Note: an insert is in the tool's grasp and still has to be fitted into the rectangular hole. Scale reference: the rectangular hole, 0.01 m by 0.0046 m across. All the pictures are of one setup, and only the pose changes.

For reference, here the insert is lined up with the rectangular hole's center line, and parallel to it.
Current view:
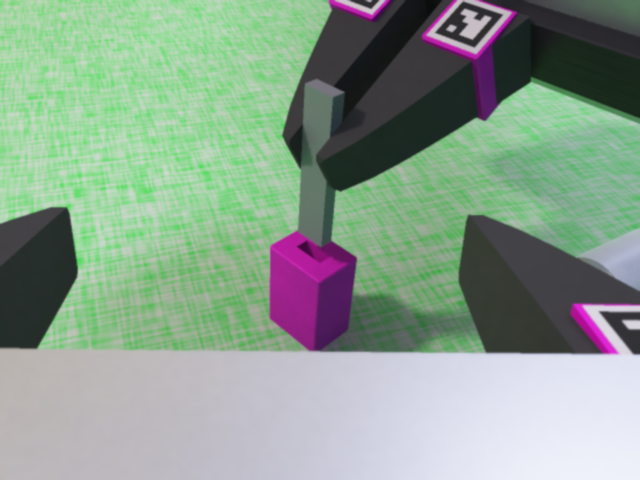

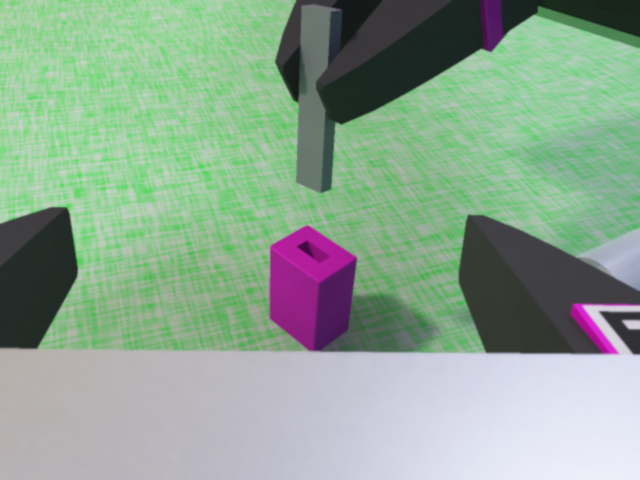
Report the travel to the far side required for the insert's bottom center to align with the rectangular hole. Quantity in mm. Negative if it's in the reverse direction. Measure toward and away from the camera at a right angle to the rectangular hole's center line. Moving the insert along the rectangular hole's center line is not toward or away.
-1.2
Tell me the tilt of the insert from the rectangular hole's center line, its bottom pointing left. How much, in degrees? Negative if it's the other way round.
-1

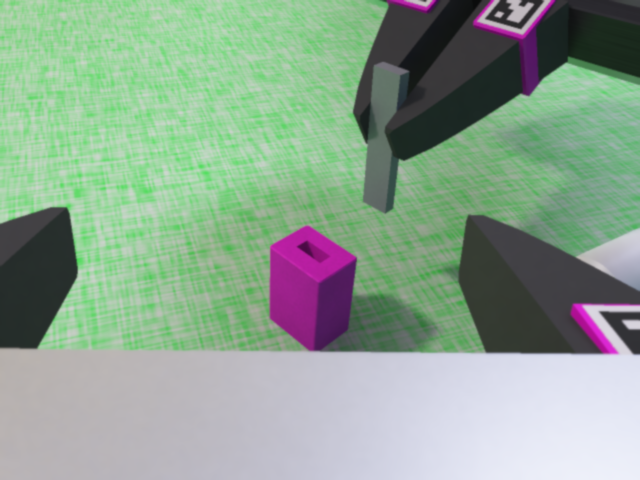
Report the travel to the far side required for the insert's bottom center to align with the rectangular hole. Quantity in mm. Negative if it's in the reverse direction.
-26.1
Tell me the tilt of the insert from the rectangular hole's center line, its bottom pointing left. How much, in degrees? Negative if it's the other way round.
-2

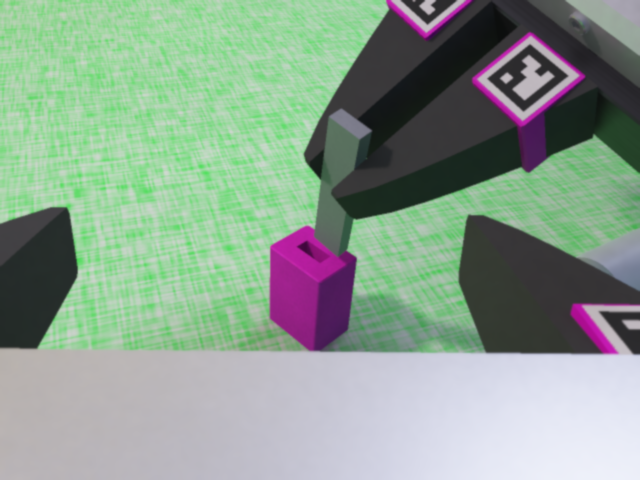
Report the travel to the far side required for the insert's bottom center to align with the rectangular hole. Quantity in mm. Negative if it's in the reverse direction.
2.9
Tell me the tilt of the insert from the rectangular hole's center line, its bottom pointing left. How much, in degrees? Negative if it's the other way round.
2

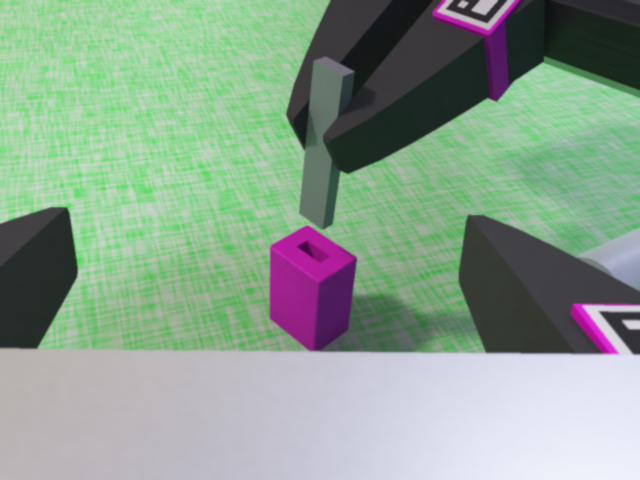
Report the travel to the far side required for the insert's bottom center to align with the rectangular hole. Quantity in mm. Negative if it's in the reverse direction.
-0.1
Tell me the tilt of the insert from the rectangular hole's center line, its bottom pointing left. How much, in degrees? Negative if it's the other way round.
2

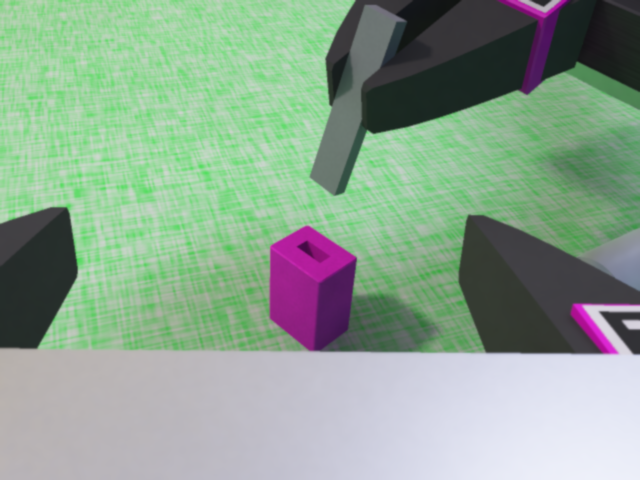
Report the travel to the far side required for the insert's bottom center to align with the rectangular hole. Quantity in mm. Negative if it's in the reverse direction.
2.9
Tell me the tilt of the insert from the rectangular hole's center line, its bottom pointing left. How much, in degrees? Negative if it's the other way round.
13

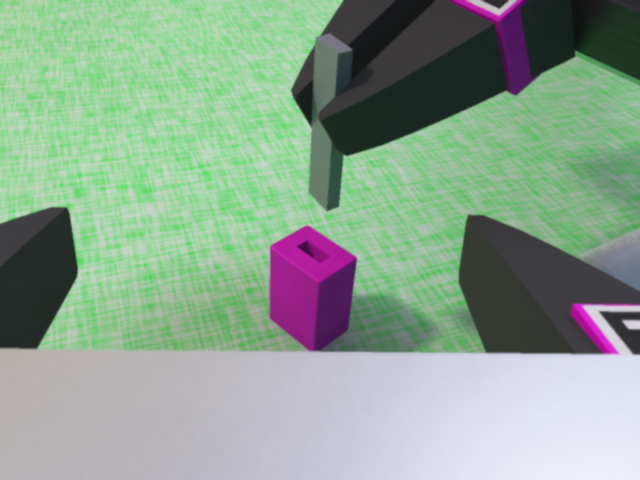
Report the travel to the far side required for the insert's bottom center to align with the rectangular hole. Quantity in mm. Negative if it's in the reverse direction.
-2.3
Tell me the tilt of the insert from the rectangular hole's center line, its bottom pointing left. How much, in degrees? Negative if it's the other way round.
-1

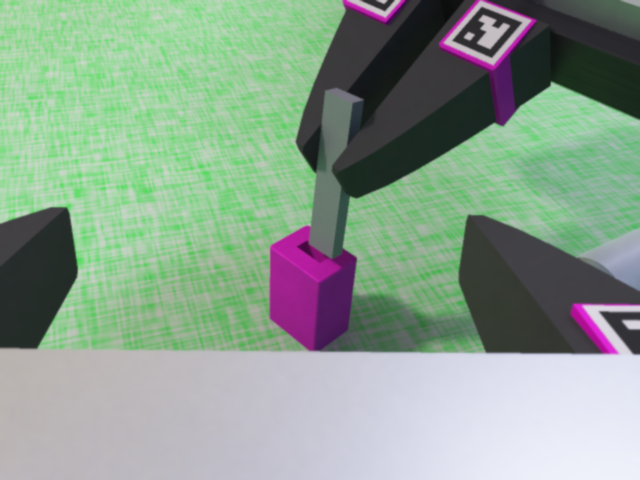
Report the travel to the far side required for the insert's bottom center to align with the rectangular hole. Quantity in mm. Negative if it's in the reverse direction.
2.1
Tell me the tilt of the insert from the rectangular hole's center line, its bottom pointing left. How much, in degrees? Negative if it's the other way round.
2
